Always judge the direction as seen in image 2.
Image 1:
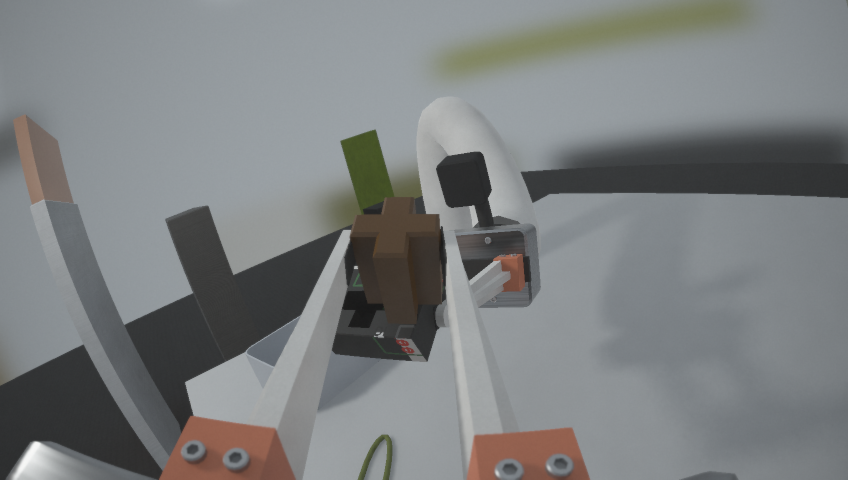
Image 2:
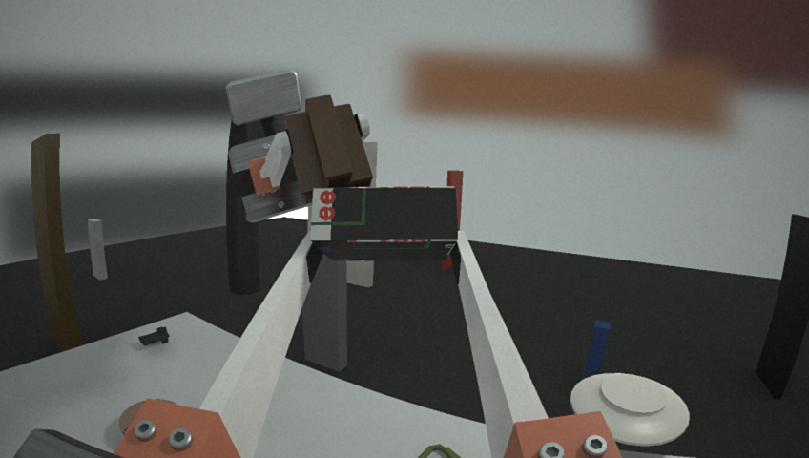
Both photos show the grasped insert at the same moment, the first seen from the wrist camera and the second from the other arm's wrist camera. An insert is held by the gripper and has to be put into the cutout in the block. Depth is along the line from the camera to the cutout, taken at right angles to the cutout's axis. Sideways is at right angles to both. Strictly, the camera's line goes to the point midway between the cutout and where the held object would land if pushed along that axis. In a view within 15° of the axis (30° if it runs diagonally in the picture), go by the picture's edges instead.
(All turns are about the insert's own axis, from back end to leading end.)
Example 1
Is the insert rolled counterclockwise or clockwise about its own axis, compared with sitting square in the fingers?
Counterclockwise
